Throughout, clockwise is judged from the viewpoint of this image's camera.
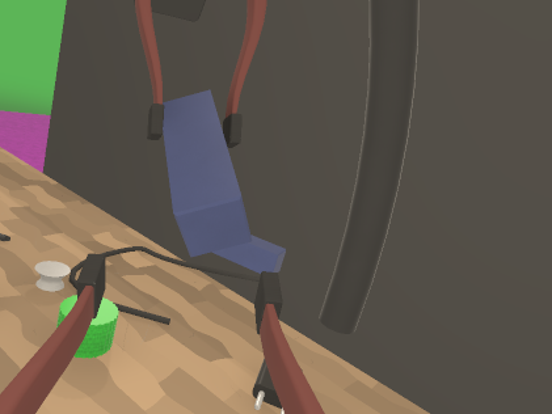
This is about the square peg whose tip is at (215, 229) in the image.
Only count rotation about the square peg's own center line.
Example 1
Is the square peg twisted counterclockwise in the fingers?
Yes
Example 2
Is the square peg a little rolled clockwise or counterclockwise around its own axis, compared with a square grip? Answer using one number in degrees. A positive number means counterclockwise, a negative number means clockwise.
25
